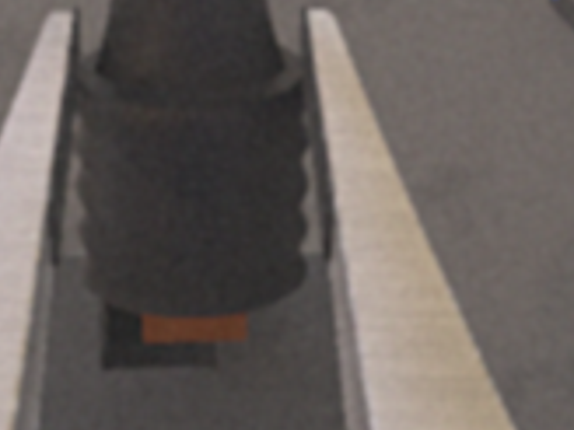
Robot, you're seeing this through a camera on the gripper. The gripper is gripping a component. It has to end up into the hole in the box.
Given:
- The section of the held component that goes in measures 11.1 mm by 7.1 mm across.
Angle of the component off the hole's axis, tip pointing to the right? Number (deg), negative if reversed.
0
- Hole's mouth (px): [160, 329]
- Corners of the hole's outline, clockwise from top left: [105, 297], [216, 295], [217, 364], [100, 365]
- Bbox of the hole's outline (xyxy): [100, 295, 217, 365]
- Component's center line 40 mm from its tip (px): [189, 24]
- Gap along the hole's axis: 1.8 mm
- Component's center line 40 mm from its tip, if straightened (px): [191, 25]
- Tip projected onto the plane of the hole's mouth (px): [194, 326]
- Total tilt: 0°
